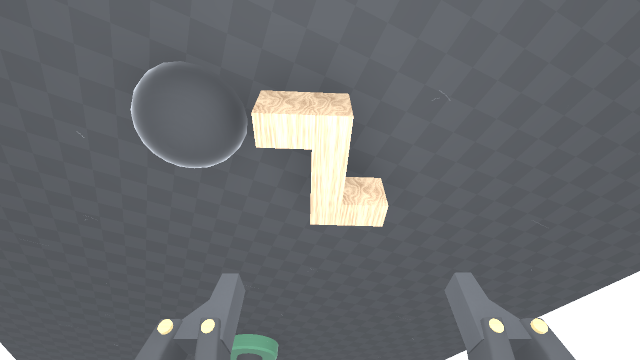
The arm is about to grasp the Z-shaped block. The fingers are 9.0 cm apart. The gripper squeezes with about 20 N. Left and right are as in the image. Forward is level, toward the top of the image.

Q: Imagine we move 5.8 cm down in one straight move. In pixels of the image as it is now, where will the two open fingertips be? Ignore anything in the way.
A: (263, 192) and (413, 191)

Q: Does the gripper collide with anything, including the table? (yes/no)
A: no

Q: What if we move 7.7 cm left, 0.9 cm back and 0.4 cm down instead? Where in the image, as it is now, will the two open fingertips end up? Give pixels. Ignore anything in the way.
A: (85, 284) and (276, 283)

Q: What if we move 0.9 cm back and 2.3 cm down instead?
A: (255, 251) and (427, 250)

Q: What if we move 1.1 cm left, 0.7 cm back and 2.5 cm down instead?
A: (234, 244) and (406, 243)

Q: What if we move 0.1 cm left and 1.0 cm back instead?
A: (244, 293) and (440, 293)

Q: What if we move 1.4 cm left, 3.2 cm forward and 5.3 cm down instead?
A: (226, 153) and (404, 152)

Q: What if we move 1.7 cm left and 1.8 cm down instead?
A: (215, 248) and (400, 247)

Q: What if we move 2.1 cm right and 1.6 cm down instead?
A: (293, 251) and (480, 250)

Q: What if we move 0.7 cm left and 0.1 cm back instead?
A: (227, 283) and (432, 283)
